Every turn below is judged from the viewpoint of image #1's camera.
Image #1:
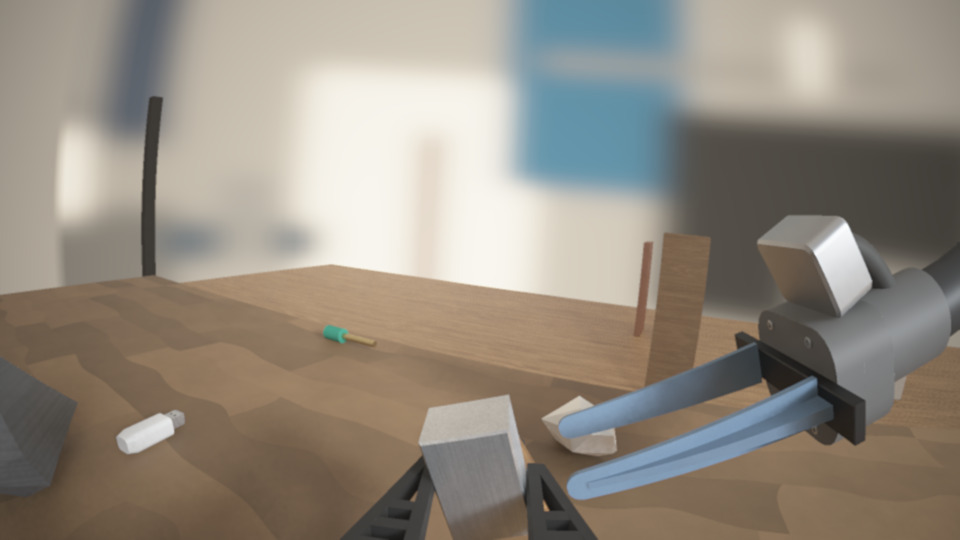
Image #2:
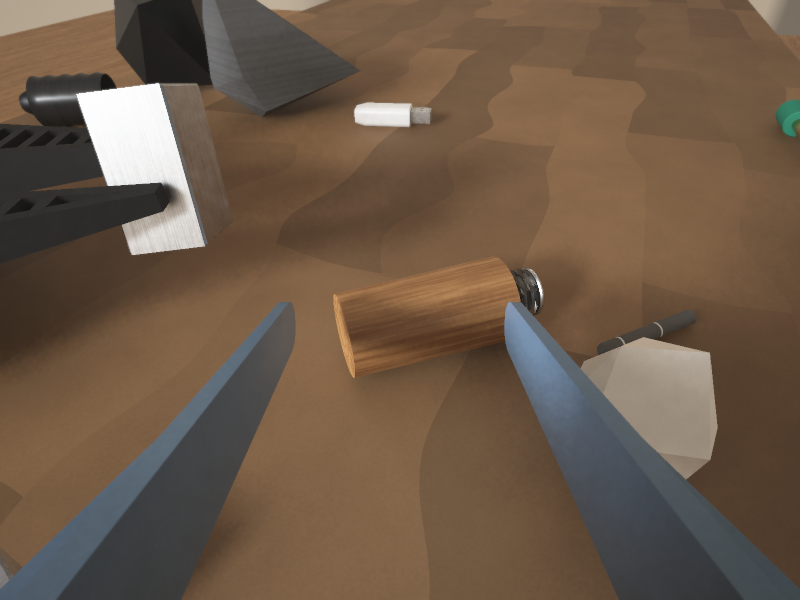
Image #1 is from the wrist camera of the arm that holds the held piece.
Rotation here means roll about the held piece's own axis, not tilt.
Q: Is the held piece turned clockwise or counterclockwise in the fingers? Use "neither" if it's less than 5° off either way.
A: Counterclockwise

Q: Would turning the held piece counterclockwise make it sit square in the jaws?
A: No
